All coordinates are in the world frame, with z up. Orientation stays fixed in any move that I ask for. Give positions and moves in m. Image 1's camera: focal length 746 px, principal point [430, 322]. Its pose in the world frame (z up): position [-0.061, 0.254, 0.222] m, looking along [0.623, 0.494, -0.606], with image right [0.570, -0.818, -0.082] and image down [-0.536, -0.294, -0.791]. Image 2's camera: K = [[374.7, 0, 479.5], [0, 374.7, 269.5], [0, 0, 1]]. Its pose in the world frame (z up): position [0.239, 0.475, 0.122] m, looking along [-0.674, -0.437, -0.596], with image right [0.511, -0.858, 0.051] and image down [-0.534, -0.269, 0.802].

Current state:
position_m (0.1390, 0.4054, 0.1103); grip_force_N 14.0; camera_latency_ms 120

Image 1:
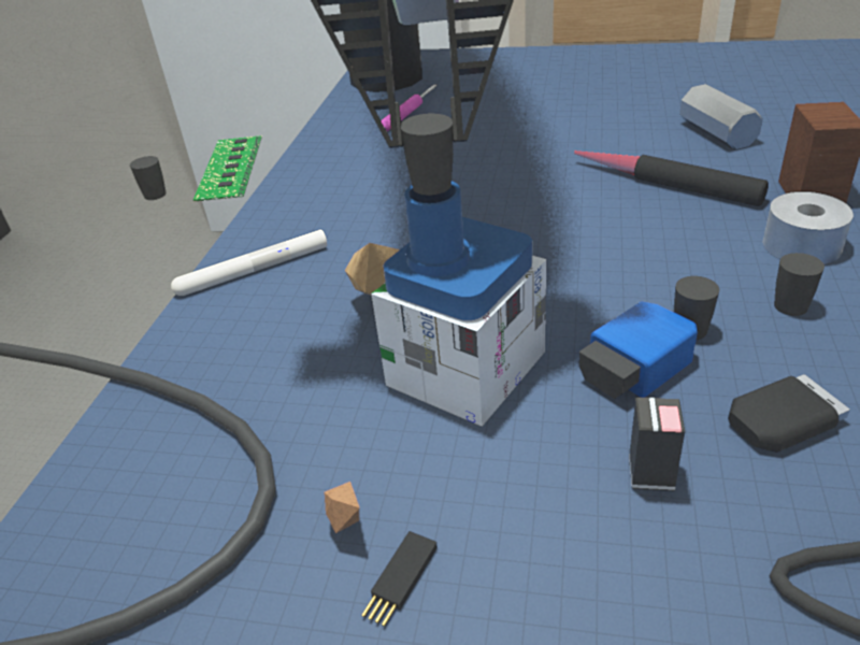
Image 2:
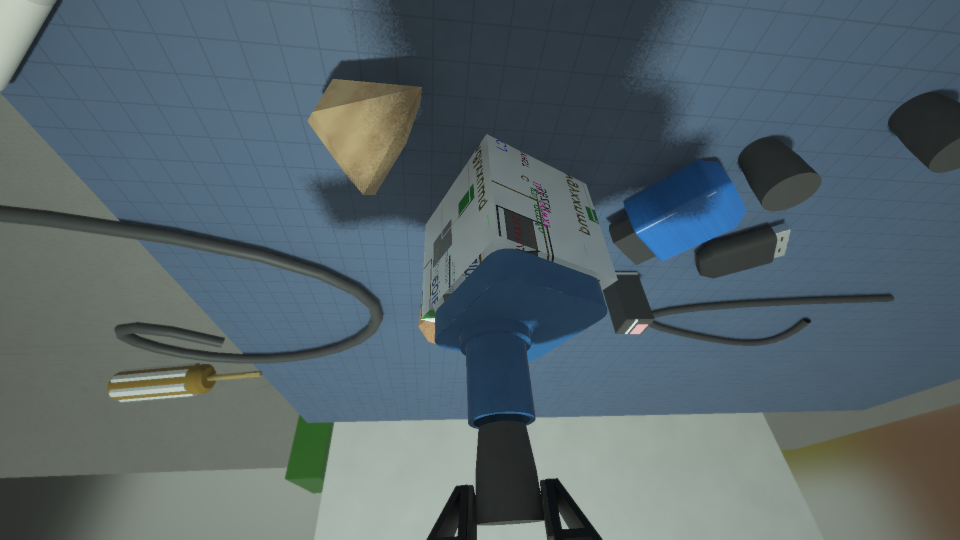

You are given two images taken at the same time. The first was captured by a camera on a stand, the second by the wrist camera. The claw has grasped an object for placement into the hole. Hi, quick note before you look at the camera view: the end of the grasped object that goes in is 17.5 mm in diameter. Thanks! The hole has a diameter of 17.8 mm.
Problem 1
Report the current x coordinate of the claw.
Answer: 0.1390
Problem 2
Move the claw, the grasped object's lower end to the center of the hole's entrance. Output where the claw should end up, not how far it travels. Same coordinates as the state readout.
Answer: (0.1381, 0.4047, 0.1083)
